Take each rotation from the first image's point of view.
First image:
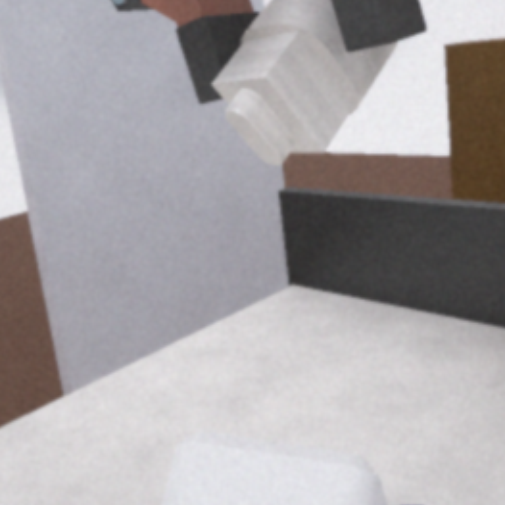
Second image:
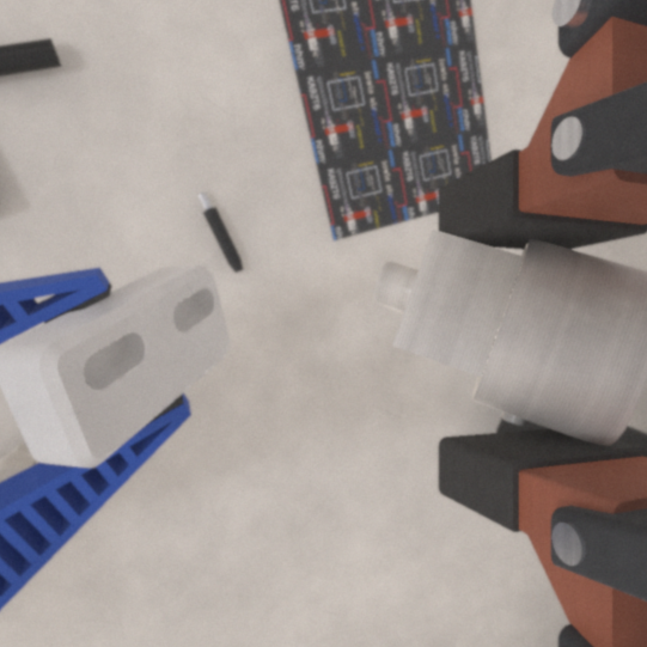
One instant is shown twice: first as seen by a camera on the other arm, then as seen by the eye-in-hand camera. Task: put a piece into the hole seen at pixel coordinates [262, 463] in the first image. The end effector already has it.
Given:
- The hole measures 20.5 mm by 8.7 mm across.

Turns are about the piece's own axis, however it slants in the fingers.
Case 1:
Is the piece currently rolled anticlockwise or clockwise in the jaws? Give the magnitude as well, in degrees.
2° anticlockwise
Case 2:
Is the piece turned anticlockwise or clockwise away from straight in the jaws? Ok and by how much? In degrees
2° anticlockwise
